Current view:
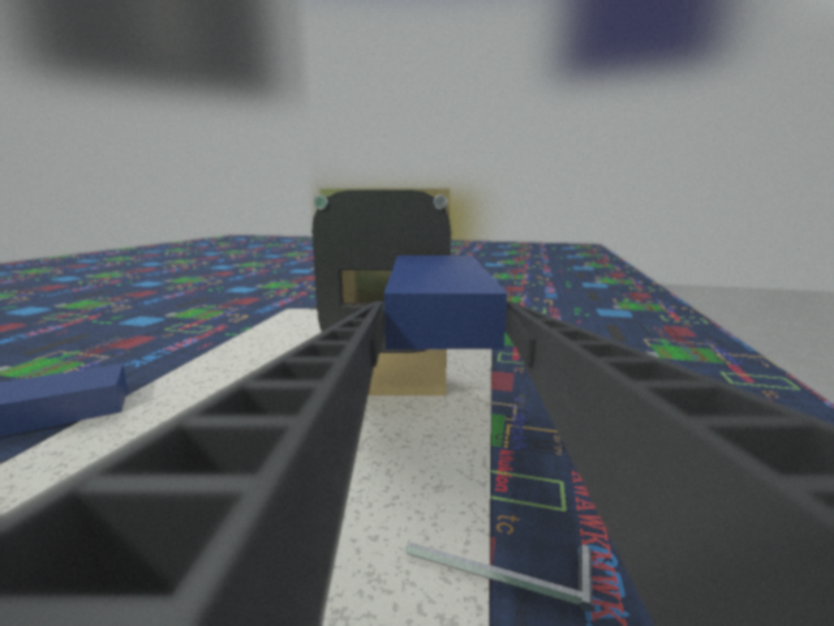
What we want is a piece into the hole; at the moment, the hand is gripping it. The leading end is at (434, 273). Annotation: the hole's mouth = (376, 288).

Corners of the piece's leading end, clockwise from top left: (397, 255), (472, 255), (471, 291), (397, 291)
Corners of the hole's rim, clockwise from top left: (339, 270), (412, 270), (412, 305), (341, 305)
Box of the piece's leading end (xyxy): [397, 255, 472, 291]
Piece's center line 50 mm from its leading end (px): (440, 298)
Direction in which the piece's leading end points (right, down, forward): [0.00, -0.27, 0.96]
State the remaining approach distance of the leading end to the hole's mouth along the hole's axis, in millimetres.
Unclear from nearly end-on: about 0 to 19 mm. A side view would help.
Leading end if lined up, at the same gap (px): (375, 292)
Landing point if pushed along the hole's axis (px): (434, 270)
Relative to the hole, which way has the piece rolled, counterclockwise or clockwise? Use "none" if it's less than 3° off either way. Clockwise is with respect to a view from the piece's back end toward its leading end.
none
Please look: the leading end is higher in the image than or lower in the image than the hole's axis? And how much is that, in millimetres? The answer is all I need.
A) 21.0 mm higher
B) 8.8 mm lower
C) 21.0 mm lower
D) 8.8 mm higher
D
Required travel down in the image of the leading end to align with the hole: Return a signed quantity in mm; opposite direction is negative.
8.8
